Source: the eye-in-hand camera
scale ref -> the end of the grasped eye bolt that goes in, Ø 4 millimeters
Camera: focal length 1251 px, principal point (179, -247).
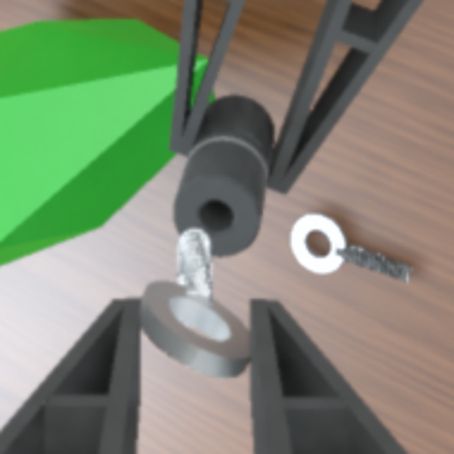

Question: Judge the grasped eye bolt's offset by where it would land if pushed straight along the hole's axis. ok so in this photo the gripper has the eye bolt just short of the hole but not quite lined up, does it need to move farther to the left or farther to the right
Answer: farther to the right
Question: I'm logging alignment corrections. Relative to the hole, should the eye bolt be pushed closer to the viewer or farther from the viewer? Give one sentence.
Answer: It should be pushed farther from the viewer.
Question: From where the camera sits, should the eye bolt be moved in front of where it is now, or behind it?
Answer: behind
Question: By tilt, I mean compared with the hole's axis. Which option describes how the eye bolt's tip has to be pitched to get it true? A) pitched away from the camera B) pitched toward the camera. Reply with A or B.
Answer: B
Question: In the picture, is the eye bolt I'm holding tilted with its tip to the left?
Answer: Yes
